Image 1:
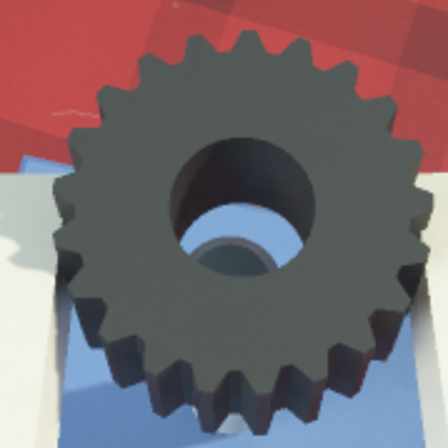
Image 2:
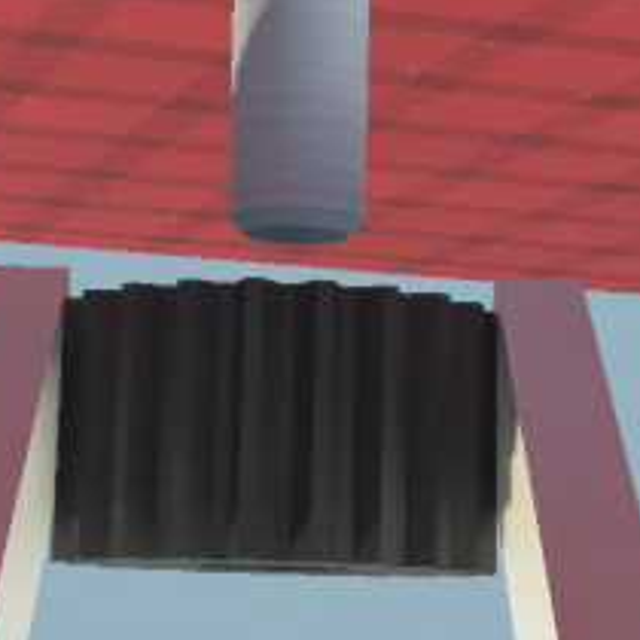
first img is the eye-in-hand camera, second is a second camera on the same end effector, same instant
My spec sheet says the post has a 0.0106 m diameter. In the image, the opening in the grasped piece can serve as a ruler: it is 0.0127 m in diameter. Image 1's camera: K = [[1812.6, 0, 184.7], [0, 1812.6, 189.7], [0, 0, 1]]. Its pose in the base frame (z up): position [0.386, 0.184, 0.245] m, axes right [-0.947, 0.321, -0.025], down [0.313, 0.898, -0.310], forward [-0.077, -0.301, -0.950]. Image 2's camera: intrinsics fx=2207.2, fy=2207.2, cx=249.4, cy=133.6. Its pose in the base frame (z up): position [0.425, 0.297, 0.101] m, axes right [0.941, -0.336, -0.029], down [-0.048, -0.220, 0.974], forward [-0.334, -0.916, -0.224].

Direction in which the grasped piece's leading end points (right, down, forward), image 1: [0.03, 0.31, 0.95]
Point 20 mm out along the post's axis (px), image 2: (289, 498)
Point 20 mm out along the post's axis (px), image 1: (229, 224)
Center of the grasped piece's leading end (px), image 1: (241, 265)
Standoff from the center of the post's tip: 6.0 mm
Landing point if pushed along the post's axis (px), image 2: (281, 235)
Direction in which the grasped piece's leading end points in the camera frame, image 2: [0.03, -0.97, 0.22]
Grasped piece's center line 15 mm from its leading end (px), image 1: (241, 220)
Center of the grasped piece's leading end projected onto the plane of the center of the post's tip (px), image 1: (240, 282)
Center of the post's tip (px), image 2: (295, 235)
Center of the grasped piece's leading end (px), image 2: (279, 312)
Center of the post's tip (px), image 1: (229, 283)
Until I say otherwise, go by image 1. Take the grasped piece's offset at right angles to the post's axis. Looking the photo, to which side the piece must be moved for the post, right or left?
Left
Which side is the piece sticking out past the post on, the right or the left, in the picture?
right
